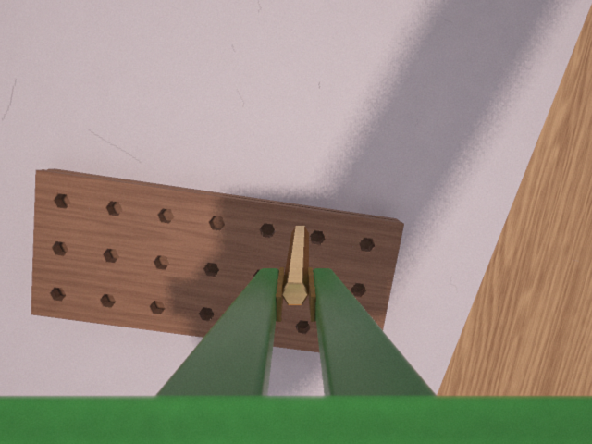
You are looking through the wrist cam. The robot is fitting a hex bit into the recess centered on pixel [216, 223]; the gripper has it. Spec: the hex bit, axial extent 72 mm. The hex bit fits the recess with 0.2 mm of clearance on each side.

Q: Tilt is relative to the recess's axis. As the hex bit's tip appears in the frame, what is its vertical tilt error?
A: Tip tilted up
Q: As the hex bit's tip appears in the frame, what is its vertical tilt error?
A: Tip tilted up
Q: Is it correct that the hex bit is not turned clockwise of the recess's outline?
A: Yes
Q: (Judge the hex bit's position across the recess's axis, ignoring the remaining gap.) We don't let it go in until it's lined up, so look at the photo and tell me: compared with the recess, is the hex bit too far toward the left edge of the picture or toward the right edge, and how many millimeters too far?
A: Toward the right edge, 42.8 mm
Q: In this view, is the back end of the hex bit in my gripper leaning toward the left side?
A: Yes
